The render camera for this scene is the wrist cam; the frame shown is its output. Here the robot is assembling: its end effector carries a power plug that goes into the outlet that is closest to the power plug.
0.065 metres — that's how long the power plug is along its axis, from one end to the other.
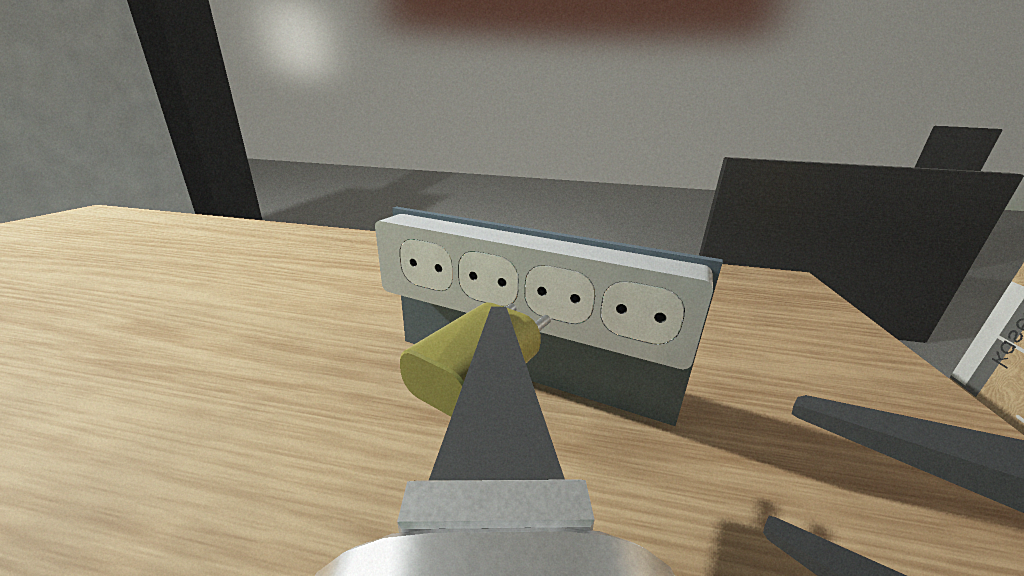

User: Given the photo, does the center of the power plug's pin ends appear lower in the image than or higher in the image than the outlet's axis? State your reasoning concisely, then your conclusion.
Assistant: Leading end at (529, 312), outlet at (558, 294)
Gap along the axis ≈ 32.2 mm
Pushed straight in, it lands at (552, 287)
Its miss has a component of 6.4 px up in the image
Scale that way ≈ 1.67 px/mm
Offset = 6.4 / 1.67 = 3.8 mm
So: Higher

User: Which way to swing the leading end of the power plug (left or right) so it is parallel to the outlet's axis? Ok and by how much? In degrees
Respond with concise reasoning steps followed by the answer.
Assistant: Leading end at (529, 312)
50 mm back along its center line: (460, 363)
If it were straight, that would be at (479, 371)
The difference has a component of 20.5 px left
At about 2.42 px/mm, that's 20.5 / 2.42 = 8.5 mm
Its tail end leans asin(8.5 / 50) = 10° that way, so its leading end points right
So: Left, 10 degrees

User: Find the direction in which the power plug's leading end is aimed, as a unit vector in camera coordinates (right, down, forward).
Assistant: [0.56, -0.34, 0.76]

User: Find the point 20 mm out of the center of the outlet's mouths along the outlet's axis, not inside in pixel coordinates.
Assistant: (545, 310)
